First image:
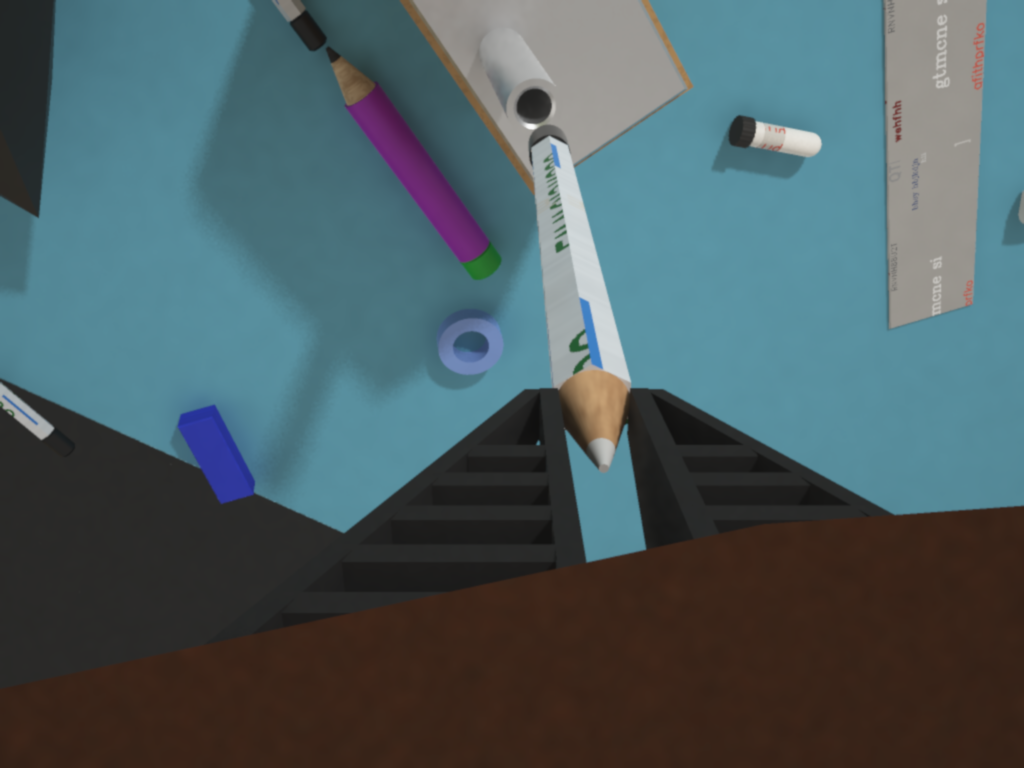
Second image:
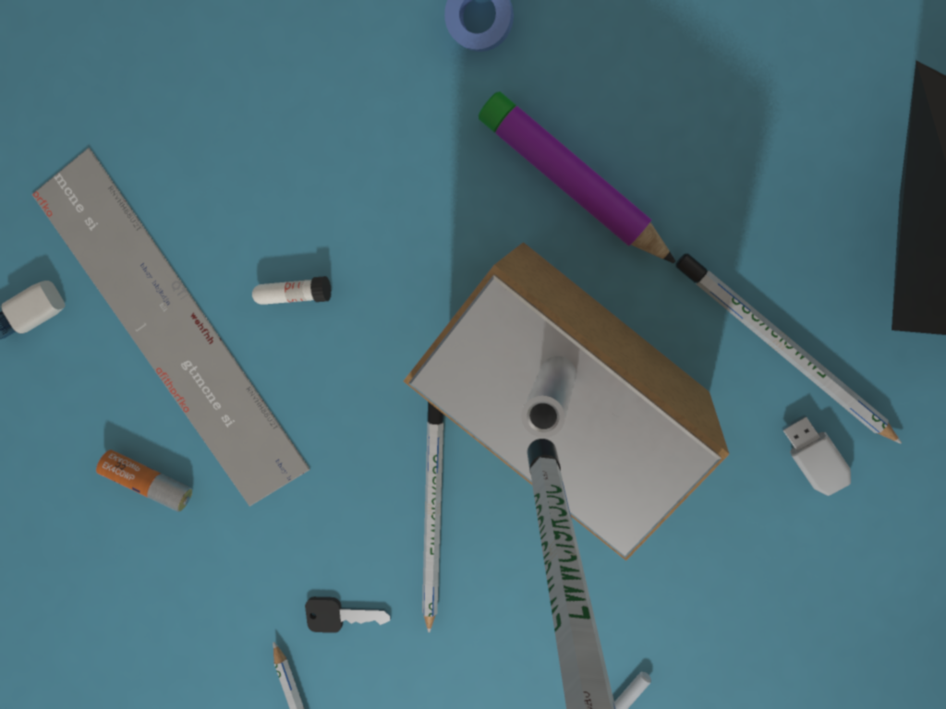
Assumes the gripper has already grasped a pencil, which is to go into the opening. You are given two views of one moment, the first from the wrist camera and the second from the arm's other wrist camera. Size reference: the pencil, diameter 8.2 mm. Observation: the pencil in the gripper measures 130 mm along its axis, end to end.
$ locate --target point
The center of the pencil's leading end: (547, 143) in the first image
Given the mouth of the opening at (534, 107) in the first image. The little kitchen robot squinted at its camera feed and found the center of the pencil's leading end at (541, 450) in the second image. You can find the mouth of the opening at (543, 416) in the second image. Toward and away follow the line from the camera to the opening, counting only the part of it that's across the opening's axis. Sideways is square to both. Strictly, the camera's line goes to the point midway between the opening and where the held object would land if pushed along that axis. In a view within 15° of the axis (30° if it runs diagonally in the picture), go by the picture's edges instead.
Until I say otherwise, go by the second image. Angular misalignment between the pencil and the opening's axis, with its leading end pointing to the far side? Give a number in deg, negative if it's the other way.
-1
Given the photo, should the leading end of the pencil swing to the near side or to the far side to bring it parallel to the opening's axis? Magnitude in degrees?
far side, 1°
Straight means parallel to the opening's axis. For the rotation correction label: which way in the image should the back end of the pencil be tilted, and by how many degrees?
Left, 11°
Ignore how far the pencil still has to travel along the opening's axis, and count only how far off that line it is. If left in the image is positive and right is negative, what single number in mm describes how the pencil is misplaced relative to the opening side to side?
-3 mm
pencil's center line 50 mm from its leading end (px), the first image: (558, 206)
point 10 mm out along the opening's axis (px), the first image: (542, 120)
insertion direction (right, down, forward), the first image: [-0.15, -0.54, 0.83]
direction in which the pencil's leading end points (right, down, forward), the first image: [0.00, -0.44, 0.90]
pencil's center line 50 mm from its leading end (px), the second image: (559, 542)
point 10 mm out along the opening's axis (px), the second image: (539, 426)
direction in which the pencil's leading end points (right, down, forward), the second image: [0.00, -0.30, 0.96]
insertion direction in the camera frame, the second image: [0.18, -0.23, 0.96]
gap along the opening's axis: 30 mm
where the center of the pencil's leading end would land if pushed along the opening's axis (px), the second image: (551, 418)
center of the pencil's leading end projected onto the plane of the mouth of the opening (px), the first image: (524, 102)
